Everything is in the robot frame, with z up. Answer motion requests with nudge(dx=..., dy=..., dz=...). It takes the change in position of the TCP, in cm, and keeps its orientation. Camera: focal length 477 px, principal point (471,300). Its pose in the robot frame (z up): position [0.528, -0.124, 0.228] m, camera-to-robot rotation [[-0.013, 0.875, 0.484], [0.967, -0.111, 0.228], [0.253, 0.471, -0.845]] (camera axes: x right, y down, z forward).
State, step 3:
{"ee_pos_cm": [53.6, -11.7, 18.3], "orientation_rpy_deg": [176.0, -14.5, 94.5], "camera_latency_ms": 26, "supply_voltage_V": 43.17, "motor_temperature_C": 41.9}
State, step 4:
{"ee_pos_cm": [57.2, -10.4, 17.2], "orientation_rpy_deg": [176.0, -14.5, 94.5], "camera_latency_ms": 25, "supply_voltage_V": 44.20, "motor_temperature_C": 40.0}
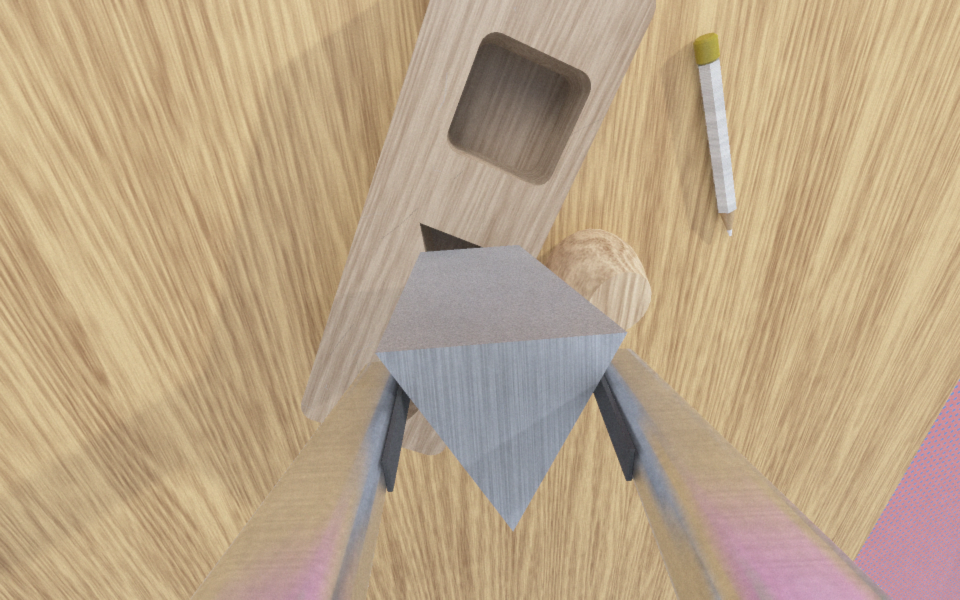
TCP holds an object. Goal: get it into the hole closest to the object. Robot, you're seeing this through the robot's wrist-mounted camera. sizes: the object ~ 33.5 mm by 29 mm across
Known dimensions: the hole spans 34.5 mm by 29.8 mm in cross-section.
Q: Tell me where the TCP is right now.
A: [57.2, -10.4, 17.2]
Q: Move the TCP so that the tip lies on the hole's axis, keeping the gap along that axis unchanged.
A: nudge(dx=0.0, dy=-0.6, dz=-0.1)
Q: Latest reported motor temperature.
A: 40.0 C
